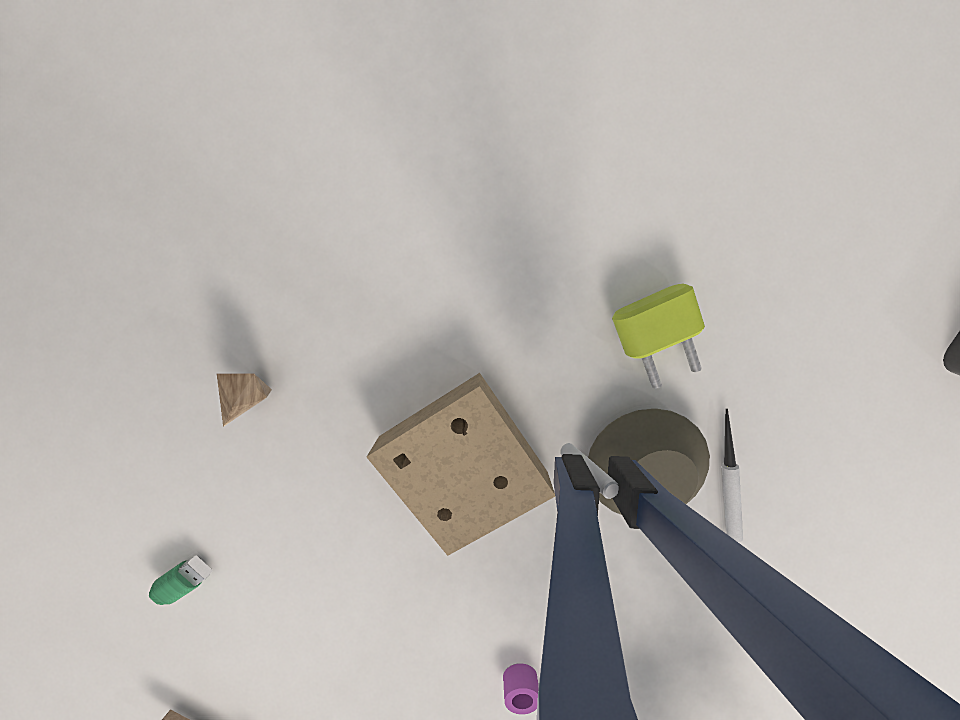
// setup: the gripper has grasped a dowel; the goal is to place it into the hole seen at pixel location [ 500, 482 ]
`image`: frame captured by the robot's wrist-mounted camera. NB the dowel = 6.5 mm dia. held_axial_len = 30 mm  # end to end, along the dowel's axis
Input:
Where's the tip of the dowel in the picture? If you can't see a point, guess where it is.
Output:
(566, 449)
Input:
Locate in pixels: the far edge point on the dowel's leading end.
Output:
(567, 455)
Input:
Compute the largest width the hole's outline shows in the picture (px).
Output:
15 px
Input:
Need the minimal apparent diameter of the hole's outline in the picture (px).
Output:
13 px
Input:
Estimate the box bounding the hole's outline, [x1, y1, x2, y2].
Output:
[493, 476, 508, 489]
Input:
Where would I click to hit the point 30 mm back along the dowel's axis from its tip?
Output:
(611, 490)
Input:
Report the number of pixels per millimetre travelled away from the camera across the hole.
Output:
1.9
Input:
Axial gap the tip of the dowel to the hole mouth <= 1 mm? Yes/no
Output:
no
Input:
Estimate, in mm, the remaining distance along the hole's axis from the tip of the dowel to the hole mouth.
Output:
9.7 mm
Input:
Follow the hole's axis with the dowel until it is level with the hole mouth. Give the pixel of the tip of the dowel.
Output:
(561, 438)
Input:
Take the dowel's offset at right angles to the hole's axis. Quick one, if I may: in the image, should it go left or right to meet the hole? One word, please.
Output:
left
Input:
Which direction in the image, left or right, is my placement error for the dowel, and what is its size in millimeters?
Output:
Right, 31.9 mm
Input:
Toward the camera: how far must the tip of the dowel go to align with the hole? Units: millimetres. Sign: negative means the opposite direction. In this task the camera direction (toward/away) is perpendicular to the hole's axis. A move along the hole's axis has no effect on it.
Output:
-14.5
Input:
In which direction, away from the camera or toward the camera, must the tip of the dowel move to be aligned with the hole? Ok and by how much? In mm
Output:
away, 14.5 mm
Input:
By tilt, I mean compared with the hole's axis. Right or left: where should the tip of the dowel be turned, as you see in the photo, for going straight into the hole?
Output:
right
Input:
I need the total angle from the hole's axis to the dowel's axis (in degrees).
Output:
16 degrees
